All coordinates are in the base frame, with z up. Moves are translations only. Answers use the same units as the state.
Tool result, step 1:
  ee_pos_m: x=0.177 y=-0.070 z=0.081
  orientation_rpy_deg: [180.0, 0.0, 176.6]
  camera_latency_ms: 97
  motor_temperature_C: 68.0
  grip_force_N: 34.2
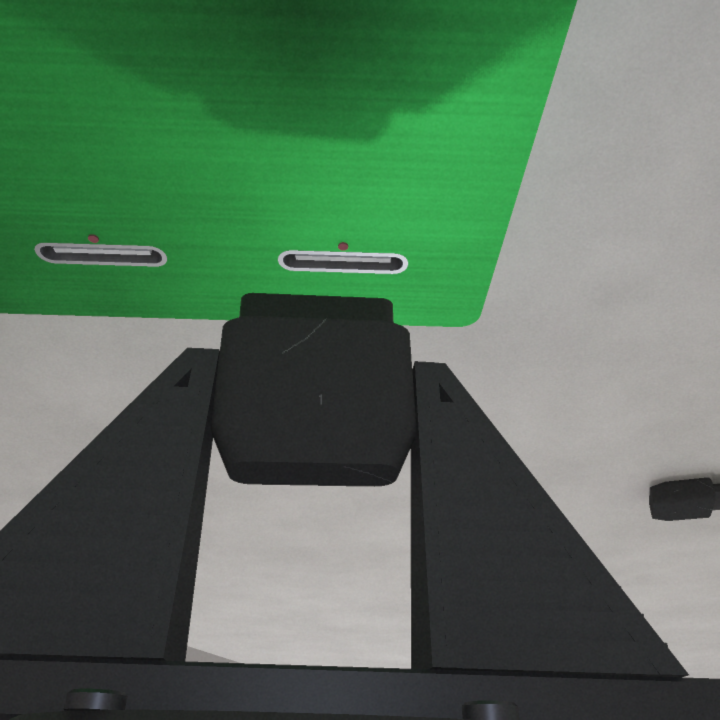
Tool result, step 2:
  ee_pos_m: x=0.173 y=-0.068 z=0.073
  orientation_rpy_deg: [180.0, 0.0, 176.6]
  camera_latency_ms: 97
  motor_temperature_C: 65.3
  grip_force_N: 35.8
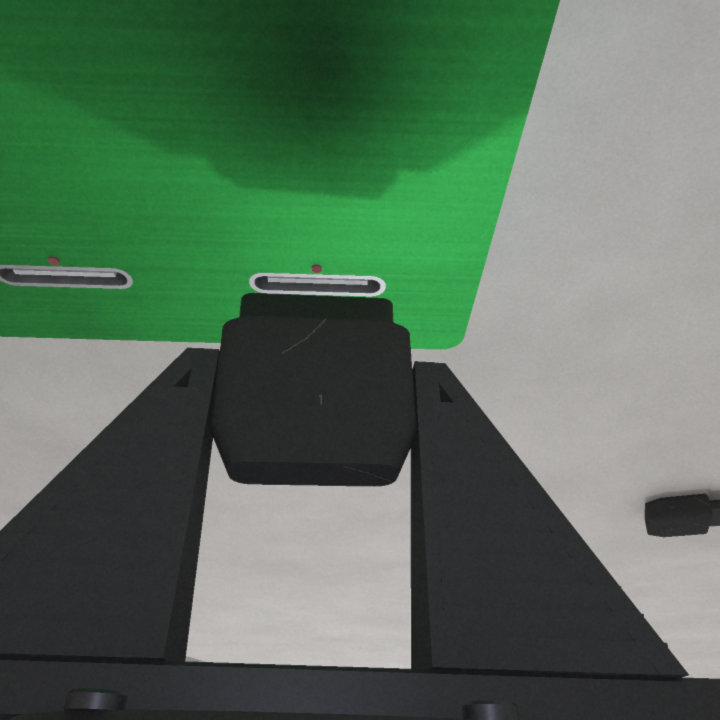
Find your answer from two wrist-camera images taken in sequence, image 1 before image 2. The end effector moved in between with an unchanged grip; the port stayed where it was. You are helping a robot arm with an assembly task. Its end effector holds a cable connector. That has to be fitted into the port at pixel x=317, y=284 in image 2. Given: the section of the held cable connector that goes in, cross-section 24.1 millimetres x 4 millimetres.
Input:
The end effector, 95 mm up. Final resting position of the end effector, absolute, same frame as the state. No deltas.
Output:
x=0.173 y=-0.068 z=0.168

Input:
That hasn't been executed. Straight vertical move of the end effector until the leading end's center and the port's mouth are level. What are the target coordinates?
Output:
x=0.173 y=-0.068 z=0.056

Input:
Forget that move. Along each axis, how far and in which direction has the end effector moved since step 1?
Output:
x=-0.004 y=0.002 z=-0.008
